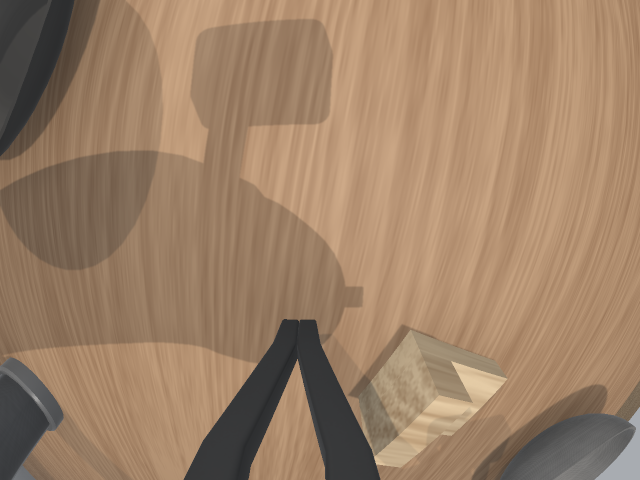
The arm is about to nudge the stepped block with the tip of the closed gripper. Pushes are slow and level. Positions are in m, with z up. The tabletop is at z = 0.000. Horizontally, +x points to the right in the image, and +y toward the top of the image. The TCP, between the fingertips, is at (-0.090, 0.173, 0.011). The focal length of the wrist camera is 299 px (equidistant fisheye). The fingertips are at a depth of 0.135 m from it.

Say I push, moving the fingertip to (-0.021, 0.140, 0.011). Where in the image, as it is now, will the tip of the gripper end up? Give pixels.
(429, 374)

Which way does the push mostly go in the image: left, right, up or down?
right

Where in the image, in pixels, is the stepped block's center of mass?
(427, 397)

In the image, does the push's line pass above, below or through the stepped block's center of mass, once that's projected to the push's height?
Above it

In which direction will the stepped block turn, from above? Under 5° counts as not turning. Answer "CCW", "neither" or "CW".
CW

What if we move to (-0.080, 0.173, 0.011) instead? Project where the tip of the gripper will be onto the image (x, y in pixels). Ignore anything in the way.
(321, 329)

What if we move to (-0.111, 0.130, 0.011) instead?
(265, 390)

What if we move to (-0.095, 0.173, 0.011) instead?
(288, 329)
